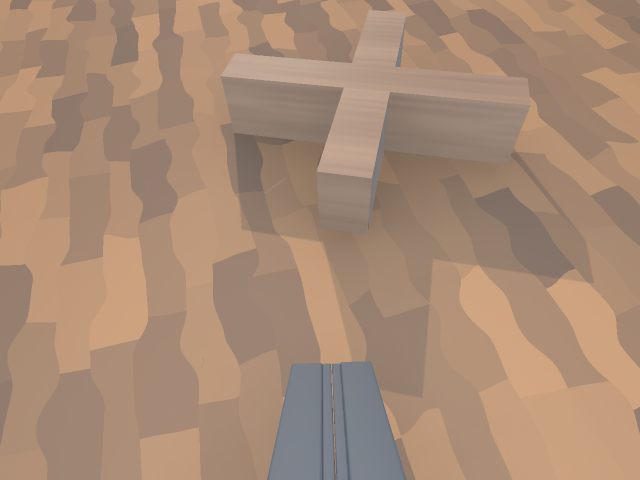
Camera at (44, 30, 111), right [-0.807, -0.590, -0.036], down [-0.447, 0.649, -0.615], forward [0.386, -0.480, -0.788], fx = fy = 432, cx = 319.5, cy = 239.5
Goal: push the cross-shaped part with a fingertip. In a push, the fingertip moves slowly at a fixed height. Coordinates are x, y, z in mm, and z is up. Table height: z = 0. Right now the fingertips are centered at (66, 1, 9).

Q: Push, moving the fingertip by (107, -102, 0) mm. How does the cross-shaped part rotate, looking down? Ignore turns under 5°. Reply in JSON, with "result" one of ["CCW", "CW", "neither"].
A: {"result": "CW"}

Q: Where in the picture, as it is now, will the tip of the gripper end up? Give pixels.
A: (269, 59)

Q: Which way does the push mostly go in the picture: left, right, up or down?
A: up

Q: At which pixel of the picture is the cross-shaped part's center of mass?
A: (368, 107)

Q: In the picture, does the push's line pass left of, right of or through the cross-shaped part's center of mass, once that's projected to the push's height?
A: Left of it

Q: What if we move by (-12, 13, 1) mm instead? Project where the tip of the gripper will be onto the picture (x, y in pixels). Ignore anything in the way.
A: (343, 466)

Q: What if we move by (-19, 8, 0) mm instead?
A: (382, 463)

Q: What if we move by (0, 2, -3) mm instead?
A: (328, 393)

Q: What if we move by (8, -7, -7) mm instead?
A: (320, 353)
